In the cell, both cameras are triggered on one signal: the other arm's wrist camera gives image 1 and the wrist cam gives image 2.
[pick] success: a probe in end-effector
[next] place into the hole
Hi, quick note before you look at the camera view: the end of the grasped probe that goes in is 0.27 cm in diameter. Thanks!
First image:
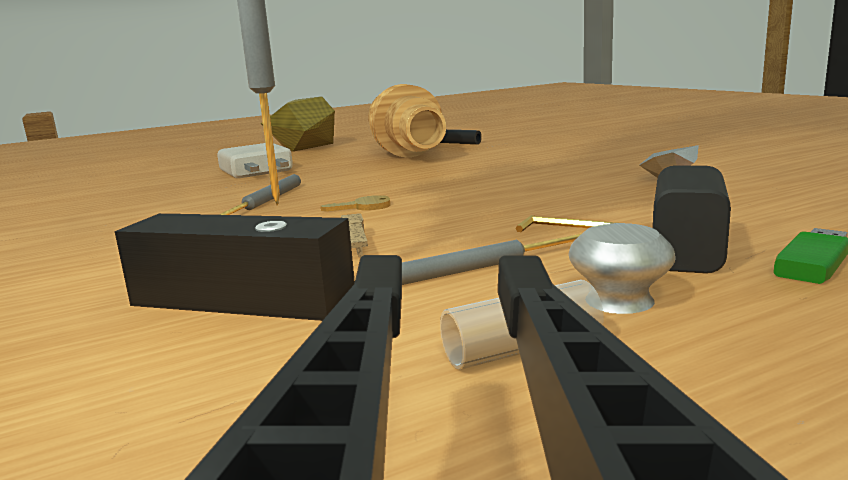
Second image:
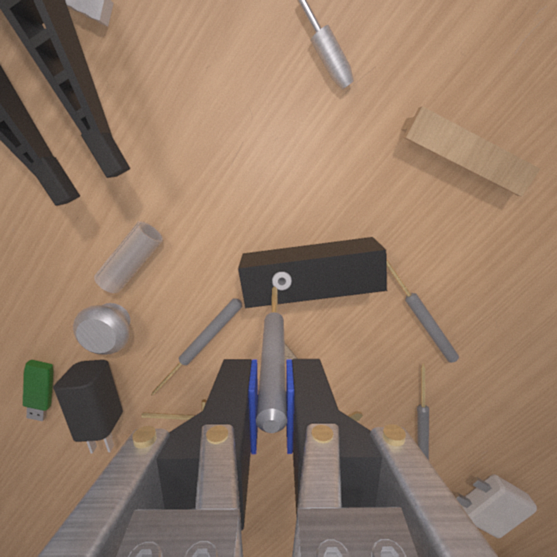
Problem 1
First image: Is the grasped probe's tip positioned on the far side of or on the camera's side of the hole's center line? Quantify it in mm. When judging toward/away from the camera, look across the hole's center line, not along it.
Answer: 2.4 mm to the camera's side
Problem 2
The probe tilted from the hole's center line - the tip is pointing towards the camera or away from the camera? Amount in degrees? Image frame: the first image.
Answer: 0.2° away
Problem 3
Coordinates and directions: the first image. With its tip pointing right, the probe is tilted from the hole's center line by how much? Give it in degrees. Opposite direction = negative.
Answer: -0.2
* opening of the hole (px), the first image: (270, 224)
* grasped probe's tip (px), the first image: (277, 205)
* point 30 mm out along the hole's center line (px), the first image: (259, 140)
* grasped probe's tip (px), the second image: (274, 286)
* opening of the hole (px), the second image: (281, 281)
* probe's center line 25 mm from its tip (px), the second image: (274, 305)
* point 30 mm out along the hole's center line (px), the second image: (282, 303)
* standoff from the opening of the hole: 7.2 mm
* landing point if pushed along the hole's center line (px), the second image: (275, 281)
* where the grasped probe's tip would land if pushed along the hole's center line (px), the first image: (280, 225)
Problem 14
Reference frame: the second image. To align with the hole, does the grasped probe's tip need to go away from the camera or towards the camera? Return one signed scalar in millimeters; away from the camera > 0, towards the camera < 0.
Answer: -0.1
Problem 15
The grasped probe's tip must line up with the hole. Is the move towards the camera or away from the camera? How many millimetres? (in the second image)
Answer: 0.1 mm towards
